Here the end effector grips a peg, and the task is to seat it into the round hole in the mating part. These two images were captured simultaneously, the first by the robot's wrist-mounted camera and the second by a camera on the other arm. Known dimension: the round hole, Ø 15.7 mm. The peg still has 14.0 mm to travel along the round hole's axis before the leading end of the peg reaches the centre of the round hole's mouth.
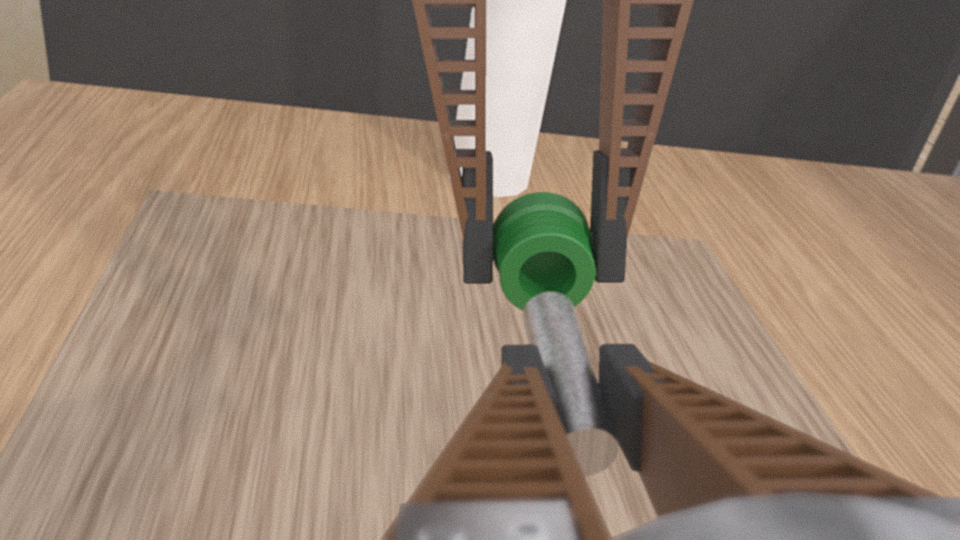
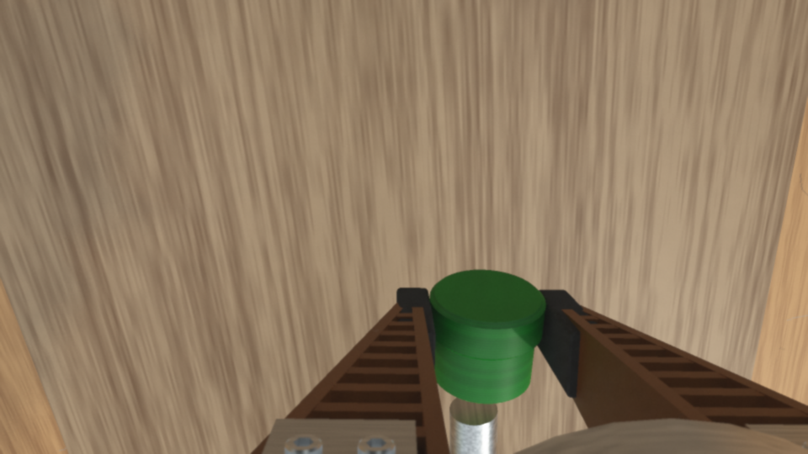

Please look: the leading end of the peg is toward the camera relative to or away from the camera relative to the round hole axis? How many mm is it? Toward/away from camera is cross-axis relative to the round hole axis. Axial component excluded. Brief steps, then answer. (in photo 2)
Photo 2: leading end at (473, 409), round hole at (481, 373)
Photo 1: leading end at (548, 313), round hole at (547, 276)
Let g be the gap along the axis, d the offset away from photo 2's camera, and s the offset to the right in photo 2
s ≈ -1.3 mm
In photo 2 it looks 9.9 mm out along the axis: 0.81 g - 0.59 d = 9.9
In photo 1 it looks 9.4 mm out along the axis: 0.53 g + 0.85 d + 0.04 s = 9.4
Solving: g = 14.0 mm, d = 2.4 mm
Answer: Away, 2.4 mm

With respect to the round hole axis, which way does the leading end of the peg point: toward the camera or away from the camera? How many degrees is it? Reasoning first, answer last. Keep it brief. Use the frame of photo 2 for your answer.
Leading end at (473, 409)
10 mm back along its center line: (473, 437)
If it were straight, that would be at (471, 437)
The difference has a component of 0.6 px away from the camera
At about 2.44 px/mm, that's 0.6 / 2.44 = 0.2 mm
Its tail end leans asin(0.2 / 10) = 1° that way, so its leading end points toward the camera
Answer: Toward, 1°

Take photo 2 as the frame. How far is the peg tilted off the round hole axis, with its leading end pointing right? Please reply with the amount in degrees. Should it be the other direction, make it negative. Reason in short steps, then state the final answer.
Leading end at (473, 409)
10 mm back along its center line: (473, 437)
If it were straight, that would be at (471, 437)
The difference has a component of 1.9 px right
At about 3.57 px/mm, that's 1.9 / 3.57 = 0.5 mm
Its tail end leans asin(0.5 / 10) = 3° that way, so its leading end points left
Answer: -3
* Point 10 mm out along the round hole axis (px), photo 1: (551, 296)
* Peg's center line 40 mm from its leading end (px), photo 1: (577, 422)
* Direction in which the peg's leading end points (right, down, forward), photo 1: [-0.08, -0.52, 0.85]
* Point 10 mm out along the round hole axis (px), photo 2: (478, 403)
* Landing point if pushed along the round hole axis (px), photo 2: (476, 367)
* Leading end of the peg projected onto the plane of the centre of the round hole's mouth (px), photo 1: (543, 284)

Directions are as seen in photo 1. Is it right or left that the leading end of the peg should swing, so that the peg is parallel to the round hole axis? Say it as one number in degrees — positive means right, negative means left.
+3
